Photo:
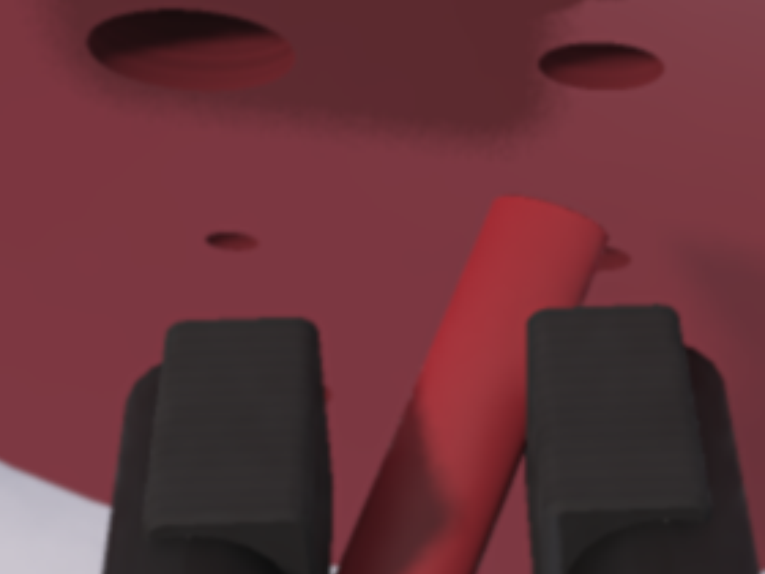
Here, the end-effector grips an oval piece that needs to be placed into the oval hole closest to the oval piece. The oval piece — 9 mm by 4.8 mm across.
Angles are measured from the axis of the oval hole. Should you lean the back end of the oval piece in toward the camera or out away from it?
toward
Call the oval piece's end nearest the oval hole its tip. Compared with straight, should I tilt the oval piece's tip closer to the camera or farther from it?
Farther from the camera.
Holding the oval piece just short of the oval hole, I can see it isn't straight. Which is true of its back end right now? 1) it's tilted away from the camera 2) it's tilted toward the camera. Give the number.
1
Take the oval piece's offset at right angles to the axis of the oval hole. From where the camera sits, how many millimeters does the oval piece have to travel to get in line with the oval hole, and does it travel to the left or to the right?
3.0 mm, to the right
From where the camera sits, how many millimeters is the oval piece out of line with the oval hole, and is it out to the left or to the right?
3.0 mm, to the left
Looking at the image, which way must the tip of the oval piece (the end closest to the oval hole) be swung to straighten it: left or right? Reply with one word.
left
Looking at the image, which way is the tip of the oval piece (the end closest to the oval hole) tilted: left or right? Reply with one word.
right
